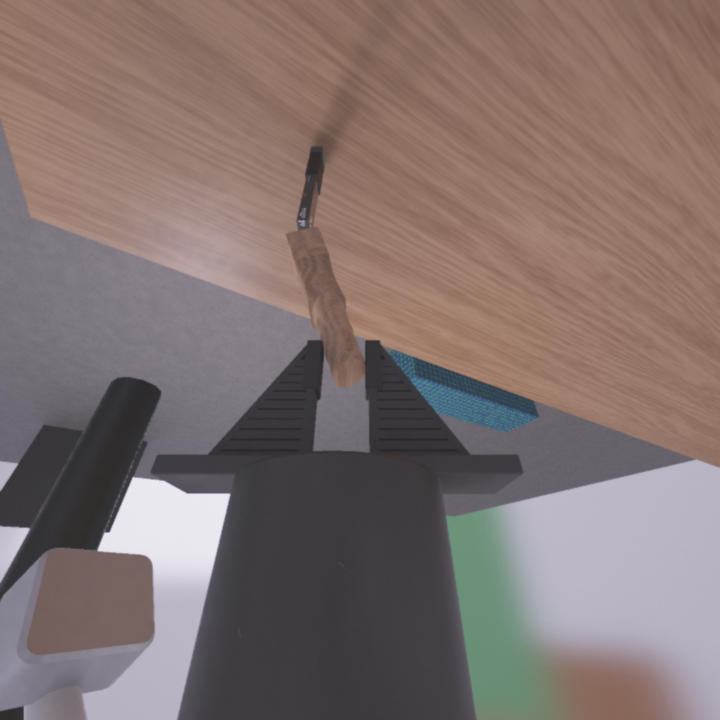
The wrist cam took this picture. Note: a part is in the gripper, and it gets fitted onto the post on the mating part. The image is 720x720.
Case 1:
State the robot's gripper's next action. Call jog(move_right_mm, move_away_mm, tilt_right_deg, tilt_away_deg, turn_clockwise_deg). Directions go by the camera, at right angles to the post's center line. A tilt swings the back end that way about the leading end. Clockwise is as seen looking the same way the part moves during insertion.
jog(-1.9, -0.1, -21, -4, 0)
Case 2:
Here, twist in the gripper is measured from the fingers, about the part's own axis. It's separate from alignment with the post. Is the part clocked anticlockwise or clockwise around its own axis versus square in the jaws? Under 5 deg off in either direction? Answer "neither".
neither
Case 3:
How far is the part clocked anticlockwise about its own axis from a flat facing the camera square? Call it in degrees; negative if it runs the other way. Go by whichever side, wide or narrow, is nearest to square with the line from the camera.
-7.8
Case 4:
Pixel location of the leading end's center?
x=304, y=246
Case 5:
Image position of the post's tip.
x=303, y=230
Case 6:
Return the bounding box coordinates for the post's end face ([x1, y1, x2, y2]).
[296, 220, 311, 239]
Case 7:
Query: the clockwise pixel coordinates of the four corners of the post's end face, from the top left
x=296, y=220, x=308, y=220, x=311, y=239, x=299, y=239
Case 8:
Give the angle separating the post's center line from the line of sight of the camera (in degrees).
32.2
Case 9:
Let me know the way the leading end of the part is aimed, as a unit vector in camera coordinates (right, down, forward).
[-0.32, -0.85, 0.41]
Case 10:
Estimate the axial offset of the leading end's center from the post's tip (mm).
13.5
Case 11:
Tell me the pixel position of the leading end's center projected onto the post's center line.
x=301, y=245
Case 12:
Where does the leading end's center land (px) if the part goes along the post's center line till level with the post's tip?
x=307, y=231
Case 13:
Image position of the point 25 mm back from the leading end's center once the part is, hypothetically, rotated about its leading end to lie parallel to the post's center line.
x=299, y=278
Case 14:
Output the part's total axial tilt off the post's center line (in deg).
21.4
